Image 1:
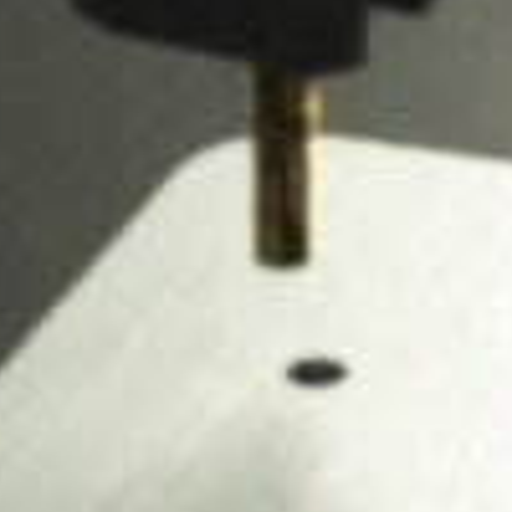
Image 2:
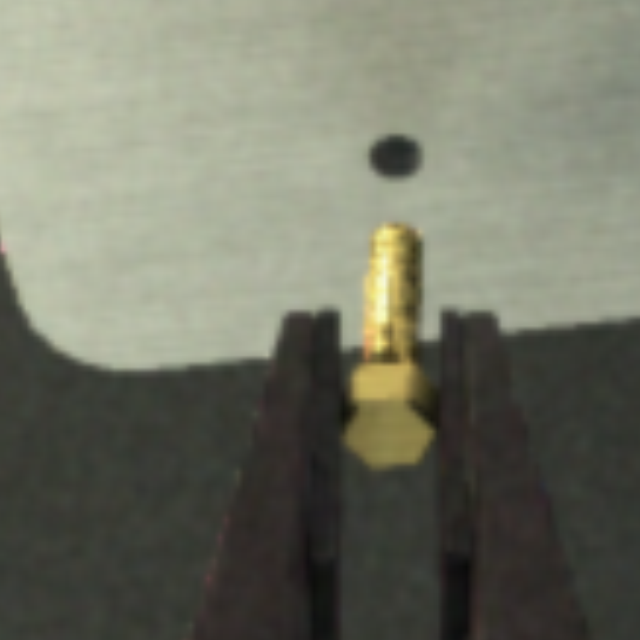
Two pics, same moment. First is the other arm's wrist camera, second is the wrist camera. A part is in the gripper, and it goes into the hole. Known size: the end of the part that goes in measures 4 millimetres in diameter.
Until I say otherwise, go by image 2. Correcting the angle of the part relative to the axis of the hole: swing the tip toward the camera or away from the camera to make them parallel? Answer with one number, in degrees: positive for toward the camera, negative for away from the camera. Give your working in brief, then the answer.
If it were straight, the part would be seen about 39° from end-on
It's seen about 39° from end-on
Its tail end leans 39 - 39 = 0°
So: 0
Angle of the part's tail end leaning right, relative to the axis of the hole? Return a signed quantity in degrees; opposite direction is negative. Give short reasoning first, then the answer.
Tip at (396, 242)
20 mm back along its center line: (388, 431)
If it were straight, that would be at (397, 432)
The difference has a component of 8.9 px left
At about 14.91 px/mm, that's 8.9 / 14.91 = 0.6 mm
Its tail end leans asin(0.6 / 20) = 2° that way, so its tip points right
So: -2
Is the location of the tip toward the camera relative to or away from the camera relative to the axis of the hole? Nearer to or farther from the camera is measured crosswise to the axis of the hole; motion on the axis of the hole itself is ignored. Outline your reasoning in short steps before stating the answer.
Image 2: tip at (396, 242), hole at (396, 157)
Image 1: tip at (282, 259), hole at (317, 372)
Let g be the gap along the axis, d the offset away from image 2's camera, and s the offset to the right in image 2
s ≈ 0.0 mm
In image 2 it looks 6.3 mm out along the axis: 0.61 g + 0.79 d = 6.3
In image 1 it looks 7.0 mm out along the axis: 0.87 g + 0.23 d - 0.43 s = 7.0
Solving: g = 7.5 mm, d = 2.2 mm
So: away
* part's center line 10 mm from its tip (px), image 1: (282, 111)
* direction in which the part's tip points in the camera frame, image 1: [-0.01, 0.87, 0.48]
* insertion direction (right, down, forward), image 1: [0.00, 0.86, 0.51]
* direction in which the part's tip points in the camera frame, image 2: [0.03, -0.64, 0.77]
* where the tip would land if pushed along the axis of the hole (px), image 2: (396, 181)
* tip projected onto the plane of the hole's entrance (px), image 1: (285, 365)
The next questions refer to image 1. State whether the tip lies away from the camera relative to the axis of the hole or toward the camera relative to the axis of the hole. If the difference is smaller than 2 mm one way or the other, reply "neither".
neither
